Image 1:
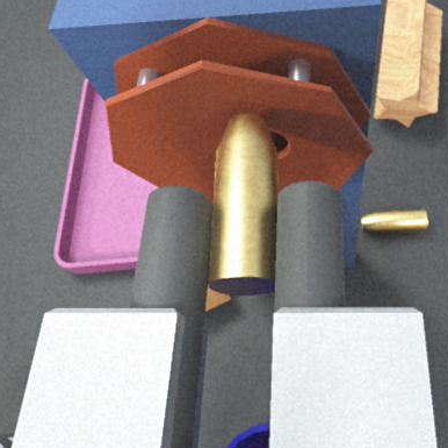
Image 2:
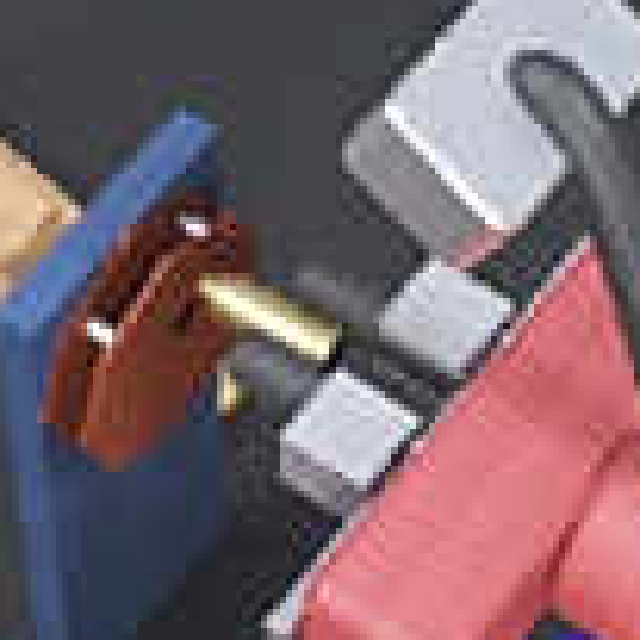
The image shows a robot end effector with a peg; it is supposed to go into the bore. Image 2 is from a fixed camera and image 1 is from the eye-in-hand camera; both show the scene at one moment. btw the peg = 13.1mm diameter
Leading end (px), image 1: (247, 124)
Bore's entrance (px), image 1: (260, 146)
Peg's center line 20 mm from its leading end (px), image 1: (246, 206)
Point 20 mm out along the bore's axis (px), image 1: (257, 219)
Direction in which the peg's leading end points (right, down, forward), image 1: [-0.02, -0.89, 0.46]
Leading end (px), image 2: (203, 286)
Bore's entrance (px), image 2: (192, 314)
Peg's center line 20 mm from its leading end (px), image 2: (274, 325)
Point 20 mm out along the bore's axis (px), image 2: (260, 356)
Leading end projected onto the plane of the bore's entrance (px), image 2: (190, 278)
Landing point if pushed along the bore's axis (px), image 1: (248, 111)
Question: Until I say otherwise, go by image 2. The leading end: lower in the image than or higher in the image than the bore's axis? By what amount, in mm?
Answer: 7 mm higher
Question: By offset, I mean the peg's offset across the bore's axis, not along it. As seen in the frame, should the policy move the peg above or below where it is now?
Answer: Below
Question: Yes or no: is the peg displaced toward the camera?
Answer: Yes
